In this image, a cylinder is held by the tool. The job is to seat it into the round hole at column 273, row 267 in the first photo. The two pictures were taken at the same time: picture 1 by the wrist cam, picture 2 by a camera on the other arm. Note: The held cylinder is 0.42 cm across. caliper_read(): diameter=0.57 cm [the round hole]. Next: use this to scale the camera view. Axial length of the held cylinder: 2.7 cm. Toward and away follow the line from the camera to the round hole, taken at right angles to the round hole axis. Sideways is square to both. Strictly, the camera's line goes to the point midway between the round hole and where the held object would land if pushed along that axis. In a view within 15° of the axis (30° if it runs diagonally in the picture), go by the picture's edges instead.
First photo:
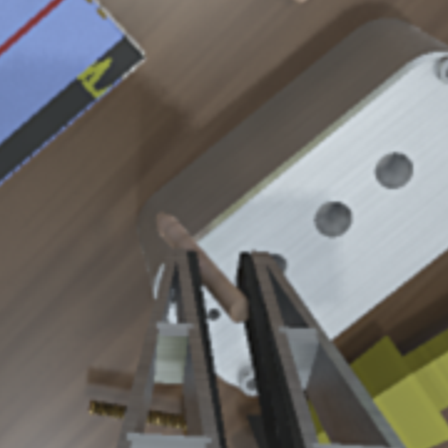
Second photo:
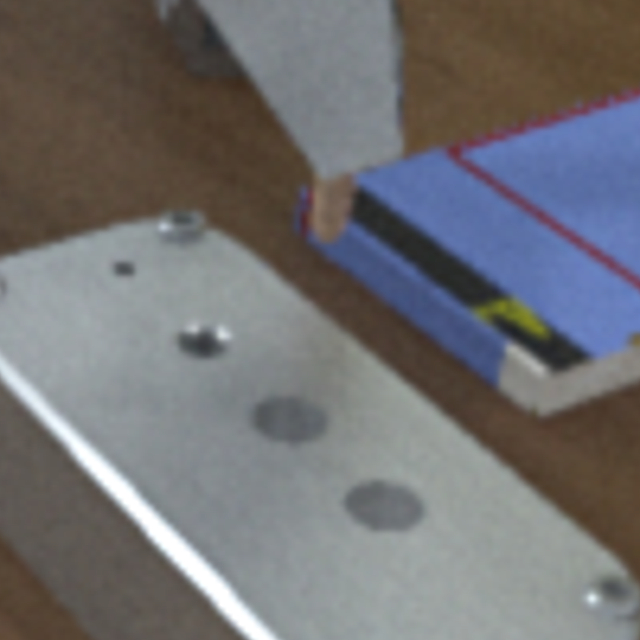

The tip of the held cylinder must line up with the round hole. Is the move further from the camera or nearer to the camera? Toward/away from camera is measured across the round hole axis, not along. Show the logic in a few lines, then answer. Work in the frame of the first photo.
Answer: The first photo: tip at (161, 218), round hole at (273, 267)
The second photo: tip at (326, 236), round hole at (202, 341)
Let g be the gap along the axis, d the offset away from the first photo's camera, and s the offset to the right in the first photo
s ≈ -17.1 mm
In the first photo it looks -15.8 mm out along the axis: 0.65 g + 0.76 d + 0.06 s = -15.8
In the second photo it looks 13.4 mm out along the axis: 0.83 g - 0.2 d - 0.53 s = 13.4
Solving: g = 0.4 mm, d = -19.8 mm
Answer: further

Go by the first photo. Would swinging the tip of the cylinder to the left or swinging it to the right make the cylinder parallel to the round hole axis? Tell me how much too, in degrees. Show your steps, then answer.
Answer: Tip at (161, 218)
20 mm back along its center line: (216, 283)
If it were straight, that would be at (184, 289)
The difference has a component of 31.5 px to the right
At about 5.68 px/mm, that's 31.5 / 5.68 = 5.5 mm
Its rear end leans asin(5.5 / 20) = 16° that way, so its tip points to the left
Answer: right, 16°

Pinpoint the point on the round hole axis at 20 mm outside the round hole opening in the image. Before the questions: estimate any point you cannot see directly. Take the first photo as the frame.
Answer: (315, 345)

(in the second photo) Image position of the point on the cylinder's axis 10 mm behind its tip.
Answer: (336, 177)

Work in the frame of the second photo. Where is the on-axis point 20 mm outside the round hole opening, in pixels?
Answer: (220, 180)

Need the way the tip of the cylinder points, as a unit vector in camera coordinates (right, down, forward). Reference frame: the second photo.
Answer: [0.03, 0.57, 0.82]

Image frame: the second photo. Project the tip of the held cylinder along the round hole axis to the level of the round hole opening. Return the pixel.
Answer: (325, 240)

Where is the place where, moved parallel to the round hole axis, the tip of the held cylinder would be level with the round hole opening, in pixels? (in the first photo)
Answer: (160, 216)
